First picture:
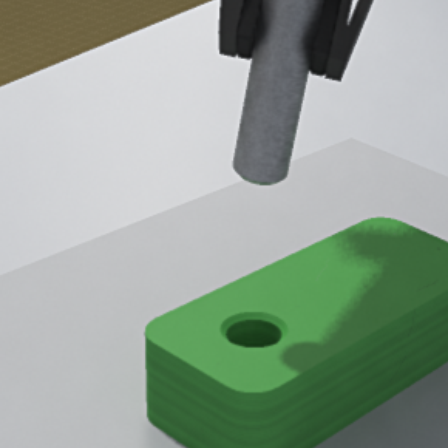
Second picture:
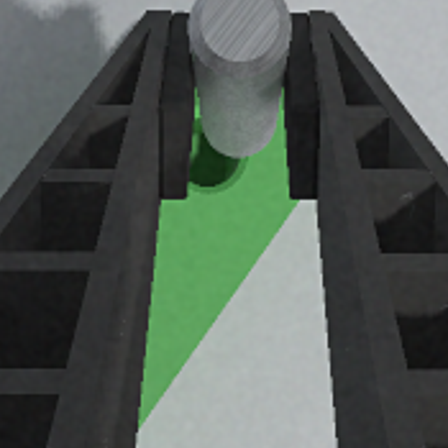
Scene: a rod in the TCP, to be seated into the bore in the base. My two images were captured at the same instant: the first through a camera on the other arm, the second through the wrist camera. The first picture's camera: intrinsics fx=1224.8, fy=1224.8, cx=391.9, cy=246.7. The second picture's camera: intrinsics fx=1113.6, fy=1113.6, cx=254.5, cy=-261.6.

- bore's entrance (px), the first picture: [254, 329]
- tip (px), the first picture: [258, 175]
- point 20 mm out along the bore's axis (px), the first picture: [257, 218]
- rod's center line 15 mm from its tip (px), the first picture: [276, 84]
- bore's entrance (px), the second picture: [208, 150]
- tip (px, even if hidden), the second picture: [239, 119]
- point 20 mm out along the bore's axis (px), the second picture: [230, 121]
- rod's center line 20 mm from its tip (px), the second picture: [239, 78]
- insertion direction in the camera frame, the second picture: [-0.16, 0.48, 0.86]
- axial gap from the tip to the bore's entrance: 26.8 mm
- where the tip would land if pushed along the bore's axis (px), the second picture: [208, 157]
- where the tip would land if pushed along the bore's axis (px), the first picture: [254, 326]
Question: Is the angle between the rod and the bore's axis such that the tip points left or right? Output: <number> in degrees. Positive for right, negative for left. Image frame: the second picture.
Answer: 9
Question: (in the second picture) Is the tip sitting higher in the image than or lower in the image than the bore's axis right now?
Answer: lower
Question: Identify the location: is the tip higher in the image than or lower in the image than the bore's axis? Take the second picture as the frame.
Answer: lower
